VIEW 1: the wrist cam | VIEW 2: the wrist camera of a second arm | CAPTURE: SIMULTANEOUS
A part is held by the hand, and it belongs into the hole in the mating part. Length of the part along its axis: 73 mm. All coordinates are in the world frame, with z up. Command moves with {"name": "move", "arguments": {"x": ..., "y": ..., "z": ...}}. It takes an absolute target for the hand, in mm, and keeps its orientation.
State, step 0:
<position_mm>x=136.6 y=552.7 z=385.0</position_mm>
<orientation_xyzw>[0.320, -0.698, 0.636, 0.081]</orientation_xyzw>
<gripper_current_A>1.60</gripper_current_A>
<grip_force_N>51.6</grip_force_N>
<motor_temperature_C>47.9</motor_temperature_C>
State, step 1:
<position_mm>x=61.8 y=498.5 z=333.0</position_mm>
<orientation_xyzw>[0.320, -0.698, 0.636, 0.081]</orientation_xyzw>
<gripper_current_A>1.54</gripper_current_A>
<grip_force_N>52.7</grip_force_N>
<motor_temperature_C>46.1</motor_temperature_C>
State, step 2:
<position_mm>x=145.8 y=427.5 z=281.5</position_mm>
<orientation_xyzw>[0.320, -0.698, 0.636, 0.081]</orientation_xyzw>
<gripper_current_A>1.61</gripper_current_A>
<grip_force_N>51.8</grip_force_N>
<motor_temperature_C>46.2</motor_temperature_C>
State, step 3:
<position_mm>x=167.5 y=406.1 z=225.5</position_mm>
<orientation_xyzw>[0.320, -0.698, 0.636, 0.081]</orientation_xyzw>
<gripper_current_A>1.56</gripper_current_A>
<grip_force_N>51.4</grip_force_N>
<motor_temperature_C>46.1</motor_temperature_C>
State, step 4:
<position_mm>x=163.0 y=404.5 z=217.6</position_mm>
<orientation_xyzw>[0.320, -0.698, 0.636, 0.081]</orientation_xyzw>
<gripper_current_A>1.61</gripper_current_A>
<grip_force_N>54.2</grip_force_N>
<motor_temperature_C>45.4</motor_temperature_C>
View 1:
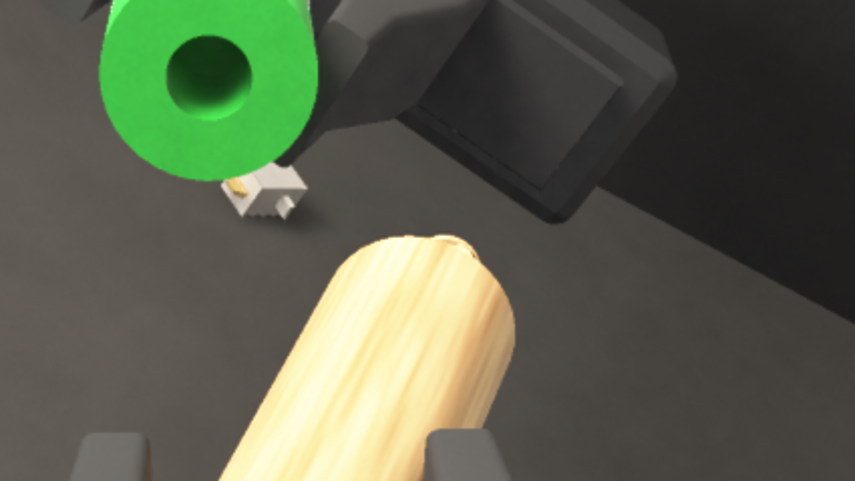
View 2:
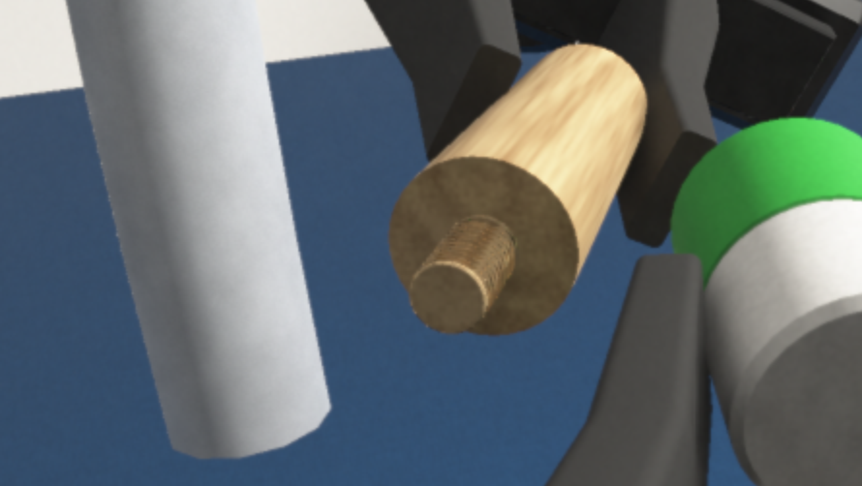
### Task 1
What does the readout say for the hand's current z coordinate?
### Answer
217.6 mm
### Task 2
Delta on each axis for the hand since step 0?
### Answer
x=26.4 y=-148.2 z=-167.4
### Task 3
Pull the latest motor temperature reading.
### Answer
45.4 C
